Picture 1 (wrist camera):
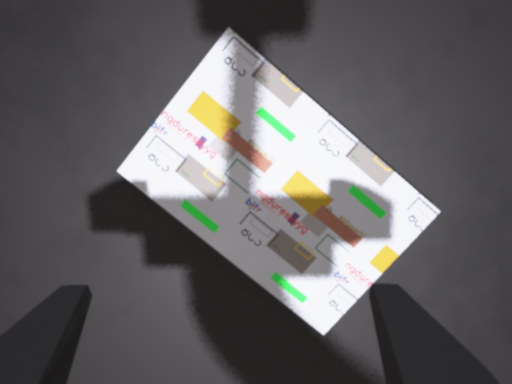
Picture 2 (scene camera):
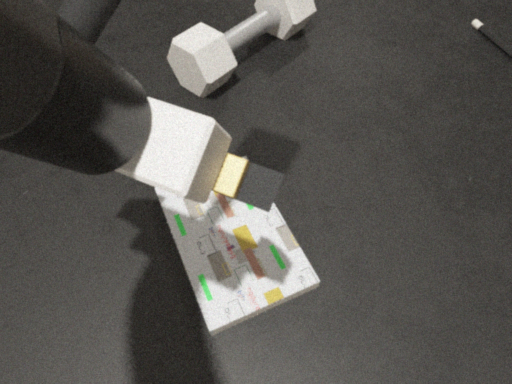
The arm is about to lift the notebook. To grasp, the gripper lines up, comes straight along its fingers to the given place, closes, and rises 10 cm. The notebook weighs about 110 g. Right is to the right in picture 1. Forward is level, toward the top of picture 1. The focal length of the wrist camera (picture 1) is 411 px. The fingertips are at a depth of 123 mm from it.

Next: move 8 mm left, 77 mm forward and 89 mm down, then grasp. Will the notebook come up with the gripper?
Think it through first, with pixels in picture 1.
Open fingertips: [137, 61] and [312, 59]
Their height above the table: 9 mm
Way in: clear.
The fingers overlap it by 5 mm from their tips.
They meet a corner or a slope.
That's too steep for friction to hold.
Answer: No.
